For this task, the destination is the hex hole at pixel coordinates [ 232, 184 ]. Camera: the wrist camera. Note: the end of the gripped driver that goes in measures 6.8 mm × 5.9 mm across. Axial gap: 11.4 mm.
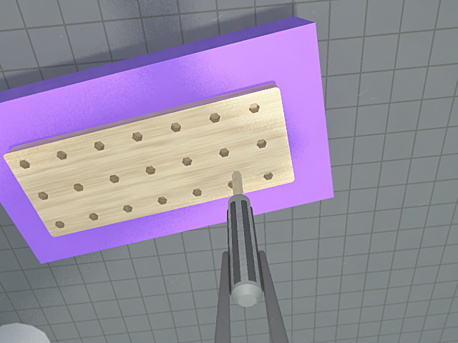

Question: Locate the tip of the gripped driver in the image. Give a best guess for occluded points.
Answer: (236, 174)

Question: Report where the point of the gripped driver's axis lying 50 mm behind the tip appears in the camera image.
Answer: (240, 218)

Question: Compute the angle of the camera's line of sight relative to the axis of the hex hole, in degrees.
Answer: 30°

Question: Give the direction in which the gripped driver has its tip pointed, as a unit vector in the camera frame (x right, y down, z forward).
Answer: [-0.03, -0.50, 0.86]

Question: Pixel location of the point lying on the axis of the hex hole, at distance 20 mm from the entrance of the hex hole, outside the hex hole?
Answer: (234, 198)

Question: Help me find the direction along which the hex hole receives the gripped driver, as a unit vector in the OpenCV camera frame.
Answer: [-0.06, -0.47, 0.88]

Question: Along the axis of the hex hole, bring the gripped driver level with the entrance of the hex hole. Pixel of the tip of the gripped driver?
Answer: (235, 167)

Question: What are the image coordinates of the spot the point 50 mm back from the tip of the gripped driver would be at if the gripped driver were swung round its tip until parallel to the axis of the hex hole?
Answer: (243, 215)

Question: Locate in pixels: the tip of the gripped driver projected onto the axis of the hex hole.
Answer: (233, 192)

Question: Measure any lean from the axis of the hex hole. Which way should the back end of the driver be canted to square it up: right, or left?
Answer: It should be canted right.

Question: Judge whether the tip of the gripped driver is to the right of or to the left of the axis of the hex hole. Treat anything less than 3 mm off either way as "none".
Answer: right

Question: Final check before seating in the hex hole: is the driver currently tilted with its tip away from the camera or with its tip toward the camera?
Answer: It is tilted with its tip 2° toward the camera.

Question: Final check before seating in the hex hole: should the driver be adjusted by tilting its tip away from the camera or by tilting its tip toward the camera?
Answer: It should be adjusted by tilting its tip 2° away from the camera.

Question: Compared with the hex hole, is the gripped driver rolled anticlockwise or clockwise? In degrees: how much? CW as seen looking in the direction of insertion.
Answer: Can't tell exactly from this view: somewhere between 24° clockwise and 7° anticlockwise. A closer look or another angle would help.

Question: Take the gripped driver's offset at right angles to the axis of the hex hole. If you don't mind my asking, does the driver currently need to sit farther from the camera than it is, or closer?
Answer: farther
